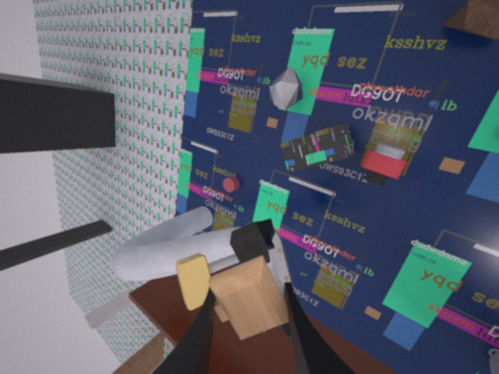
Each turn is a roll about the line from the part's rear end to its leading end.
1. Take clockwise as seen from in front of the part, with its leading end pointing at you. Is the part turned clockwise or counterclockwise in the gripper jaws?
clockwise
